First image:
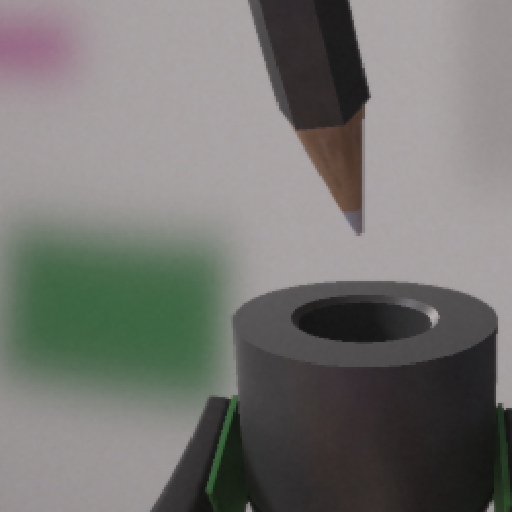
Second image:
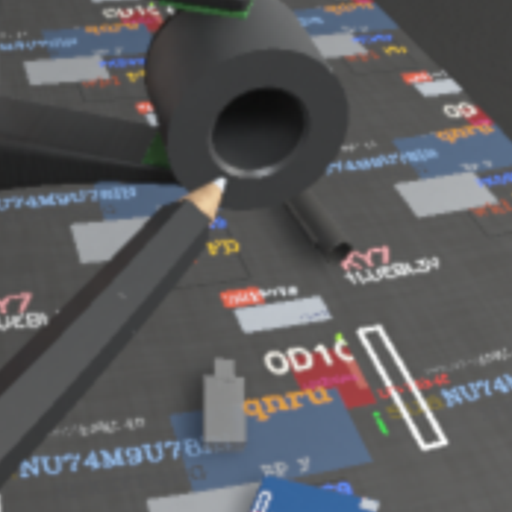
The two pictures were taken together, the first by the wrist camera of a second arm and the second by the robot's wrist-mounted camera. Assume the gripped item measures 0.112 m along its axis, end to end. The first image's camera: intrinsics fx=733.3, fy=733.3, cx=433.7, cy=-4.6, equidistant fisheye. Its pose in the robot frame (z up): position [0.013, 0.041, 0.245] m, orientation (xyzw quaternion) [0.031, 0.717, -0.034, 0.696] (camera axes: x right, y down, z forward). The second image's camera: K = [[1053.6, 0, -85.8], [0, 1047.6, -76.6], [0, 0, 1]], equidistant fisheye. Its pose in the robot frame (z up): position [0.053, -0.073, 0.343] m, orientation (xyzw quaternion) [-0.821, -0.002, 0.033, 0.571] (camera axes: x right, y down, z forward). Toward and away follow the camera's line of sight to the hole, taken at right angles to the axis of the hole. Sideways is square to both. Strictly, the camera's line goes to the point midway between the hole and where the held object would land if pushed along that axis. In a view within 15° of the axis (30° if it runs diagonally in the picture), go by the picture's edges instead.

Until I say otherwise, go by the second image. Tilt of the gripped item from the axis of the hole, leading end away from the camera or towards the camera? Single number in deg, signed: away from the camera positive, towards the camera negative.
23
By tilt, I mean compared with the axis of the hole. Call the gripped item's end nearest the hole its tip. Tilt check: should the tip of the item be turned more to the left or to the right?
left
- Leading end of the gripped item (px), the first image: (359, 232)
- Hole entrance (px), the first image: (364, 316)
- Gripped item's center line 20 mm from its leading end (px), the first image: (316, 74)
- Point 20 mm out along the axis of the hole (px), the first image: (362, 154)
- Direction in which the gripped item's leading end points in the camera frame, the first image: [0.14, 0.89, 0.44]
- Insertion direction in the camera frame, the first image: [0.00, 1.00, -0.10]
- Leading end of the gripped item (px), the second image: (222, 180)
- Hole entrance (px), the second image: (259, 133)
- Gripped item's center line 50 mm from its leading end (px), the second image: (82, 340)
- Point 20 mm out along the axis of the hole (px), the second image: (291, 201)
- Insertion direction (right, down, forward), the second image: [0.04, -0.35, 0.94]
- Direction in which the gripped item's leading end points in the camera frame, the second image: [0.56, -0.17, 0.81]
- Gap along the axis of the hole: 13 mm
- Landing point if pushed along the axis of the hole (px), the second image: (205, 137)
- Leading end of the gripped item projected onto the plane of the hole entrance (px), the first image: (361, 344)
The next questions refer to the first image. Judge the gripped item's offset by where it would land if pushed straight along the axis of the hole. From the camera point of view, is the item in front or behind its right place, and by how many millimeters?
In front, 9 mm
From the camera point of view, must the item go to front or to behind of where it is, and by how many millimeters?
To behind, 9 mm
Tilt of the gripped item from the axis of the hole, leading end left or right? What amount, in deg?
Right, 11°
